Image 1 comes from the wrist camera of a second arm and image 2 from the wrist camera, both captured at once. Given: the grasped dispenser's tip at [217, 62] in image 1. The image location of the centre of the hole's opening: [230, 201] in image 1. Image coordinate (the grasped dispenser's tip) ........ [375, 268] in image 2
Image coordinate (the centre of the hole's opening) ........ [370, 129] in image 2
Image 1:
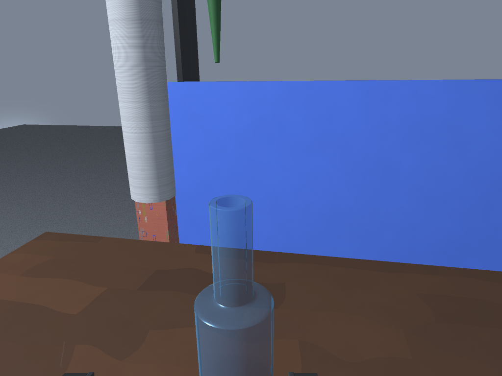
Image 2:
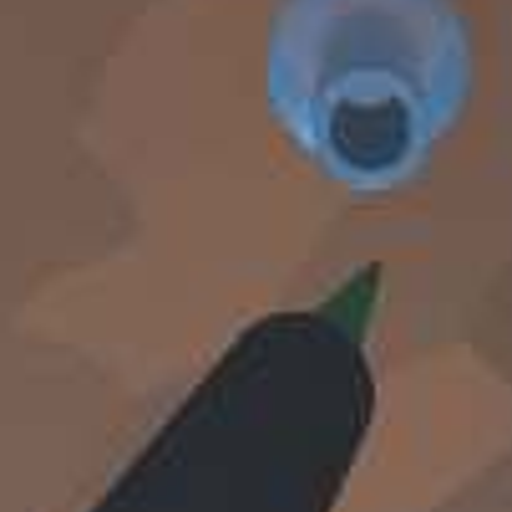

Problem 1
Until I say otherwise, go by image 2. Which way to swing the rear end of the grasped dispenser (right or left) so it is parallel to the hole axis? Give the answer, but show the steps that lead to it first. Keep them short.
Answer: Tip at [375, 268]
50 mm back along its center line: [296, 393]
If it were straight, that would be at [384, 440]
The difference has a component of 87.7 px left
At about 10.63 px/mm, that's 87.7 / 10.63 = 8.3 mm
Its rear end leans asin(8.3 / 50) = 10° that way, so its tip points right
Answer: right
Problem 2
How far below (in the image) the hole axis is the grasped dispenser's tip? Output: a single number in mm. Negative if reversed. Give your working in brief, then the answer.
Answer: Tip at [375, 268], hole at [370, 129]
Gap along the axis ≈ 59.9 mm
Pushed straight in, it lands at [369, 152]
Its miss has a component of 22.8 px down in the image
Scale that way ≈ 6.14 px/mm
Offset = 22.8 / 6.14 = 3.7 mm
Answer: 3.7
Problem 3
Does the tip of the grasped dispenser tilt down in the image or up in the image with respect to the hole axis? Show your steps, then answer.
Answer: Tip at [375, 268]
50 mm back along its center line: [296, 393]
If it were straight, that would be at [384, 440]
The difference has a component of 42.8 px up in the image
At about 10.74 px/mm, that's 42.8 / 10.74 = 4.0 mm
Its rear end leans asin(4.0 / 50) = 5° that way, so its tip points down in the image
Answer: down
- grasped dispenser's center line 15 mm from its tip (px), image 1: [215, 22]
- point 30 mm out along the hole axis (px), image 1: [228, 136]
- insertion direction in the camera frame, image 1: [0.01, 0.95, 0.32]
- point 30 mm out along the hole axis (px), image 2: [373, 176]
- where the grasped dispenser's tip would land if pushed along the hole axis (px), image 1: [223, 203]
